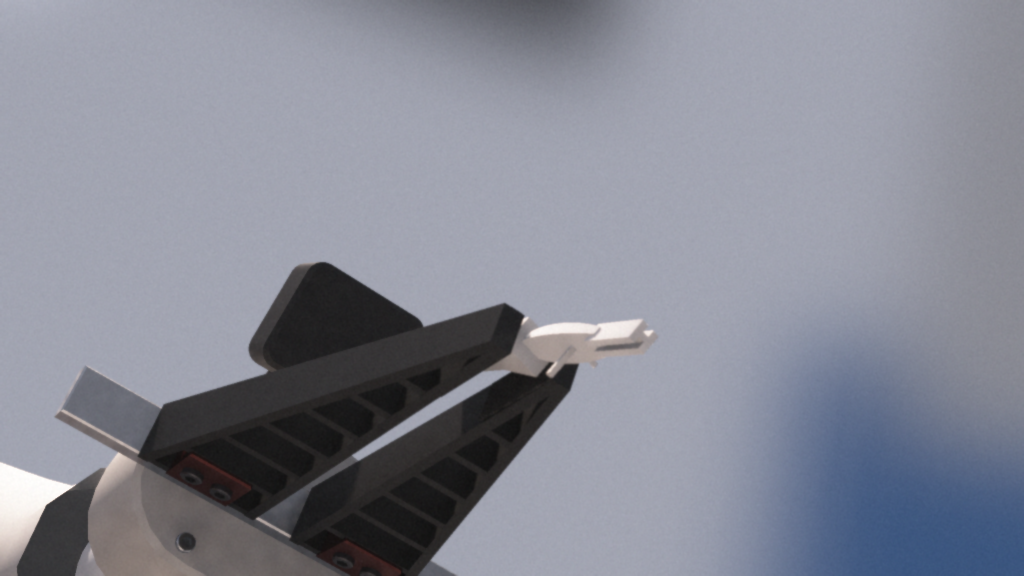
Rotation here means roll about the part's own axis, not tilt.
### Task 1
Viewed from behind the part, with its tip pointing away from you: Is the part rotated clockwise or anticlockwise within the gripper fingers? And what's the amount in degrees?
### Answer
anticlockwise, 14°

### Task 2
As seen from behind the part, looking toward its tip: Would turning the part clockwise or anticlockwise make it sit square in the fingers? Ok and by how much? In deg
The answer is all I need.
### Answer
clockwise, 14°

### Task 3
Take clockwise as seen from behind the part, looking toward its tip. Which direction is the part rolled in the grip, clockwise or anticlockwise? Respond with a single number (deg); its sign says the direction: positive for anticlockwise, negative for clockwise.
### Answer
14
